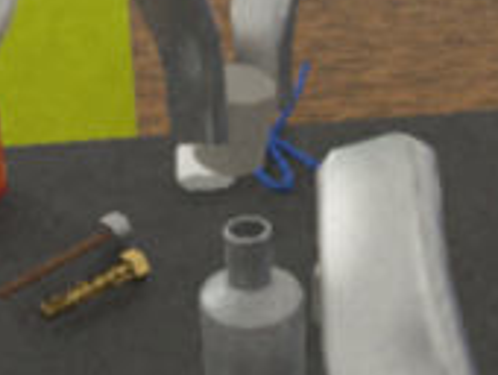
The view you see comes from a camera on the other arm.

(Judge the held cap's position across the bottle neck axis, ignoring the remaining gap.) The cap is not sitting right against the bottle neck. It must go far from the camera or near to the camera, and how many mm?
Near to the camera, by 3 mm.
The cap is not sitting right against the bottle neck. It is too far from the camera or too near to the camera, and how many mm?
Too far from the camera, by 3 mm.
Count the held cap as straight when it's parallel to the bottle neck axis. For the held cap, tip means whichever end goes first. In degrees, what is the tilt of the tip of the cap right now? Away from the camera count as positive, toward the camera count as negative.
+9°
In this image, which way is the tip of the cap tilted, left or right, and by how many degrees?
Left, 10 degrees
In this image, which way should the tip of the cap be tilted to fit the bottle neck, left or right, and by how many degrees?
Right, 10 degrees
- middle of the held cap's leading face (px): (228, 154)
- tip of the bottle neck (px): (247, 228)
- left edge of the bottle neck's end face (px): (224, 230)
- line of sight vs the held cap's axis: 54°
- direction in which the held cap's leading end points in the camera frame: [-0.11, 0.84, 0.53]
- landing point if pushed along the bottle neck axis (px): (232, 223)
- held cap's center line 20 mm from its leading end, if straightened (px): (223, 85)
